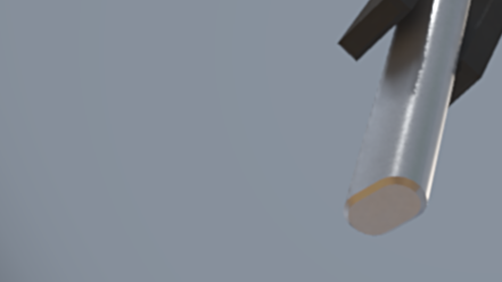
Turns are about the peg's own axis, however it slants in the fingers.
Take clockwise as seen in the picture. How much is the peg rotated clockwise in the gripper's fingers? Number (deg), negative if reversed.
+10

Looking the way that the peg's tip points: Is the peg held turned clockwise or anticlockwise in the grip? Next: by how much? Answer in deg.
Anticlockwise, 10°

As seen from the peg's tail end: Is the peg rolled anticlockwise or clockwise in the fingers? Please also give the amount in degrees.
Anticlockwise, 10°

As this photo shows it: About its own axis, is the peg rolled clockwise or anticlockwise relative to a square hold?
Clockwise
